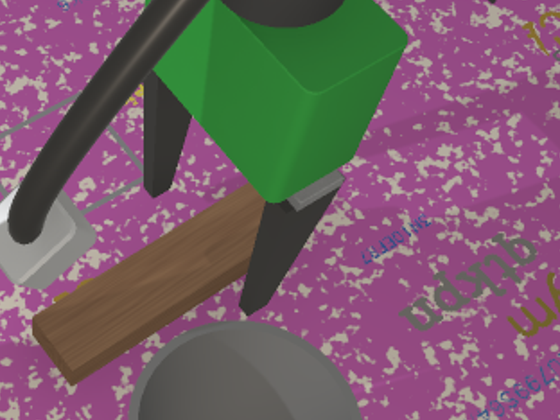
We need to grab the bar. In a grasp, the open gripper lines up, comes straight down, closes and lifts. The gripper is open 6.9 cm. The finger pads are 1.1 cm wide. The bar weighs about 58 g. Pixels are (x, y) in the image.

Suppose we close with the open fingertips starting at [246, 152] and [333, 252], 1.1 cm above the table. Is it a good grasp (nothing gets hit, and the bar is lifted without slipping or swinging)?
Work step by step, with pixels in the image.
Way in: clear.
The fingers overlap it by 1.0 cm from their tips.
Width at the pads: 3.2 cm
Once gripped, the pads press on it head-on.
Weight: about 58 g
Center of mass: [173, 274], 7.0 cm horizontally from the middle of where it's gripped
The pads can hold that.
Answer: Yes
